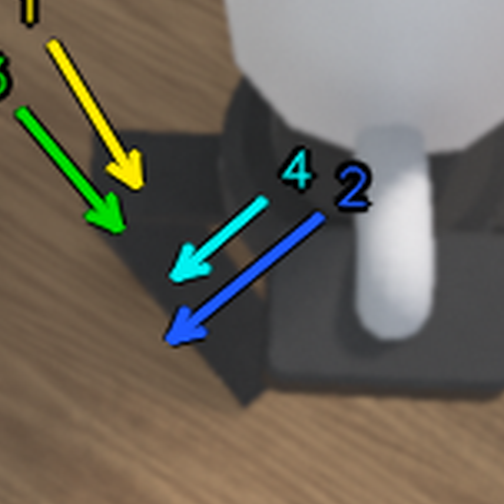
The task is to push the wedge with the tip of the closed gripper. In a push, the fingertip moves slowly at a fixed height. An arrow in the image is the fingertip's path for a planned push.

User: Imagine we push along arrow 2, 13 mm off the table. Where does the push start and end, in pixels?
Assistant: From (318, 217) to (172, 338)

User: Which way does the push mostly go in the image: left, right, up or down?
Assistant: left

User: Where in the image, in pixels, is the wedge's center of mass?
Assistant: (175, 258)

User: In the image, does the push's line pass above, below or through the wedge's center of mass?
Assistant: Below it

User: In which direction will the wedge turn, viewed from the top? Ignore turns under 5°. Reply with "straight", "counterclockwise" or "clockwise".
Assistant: clockwise
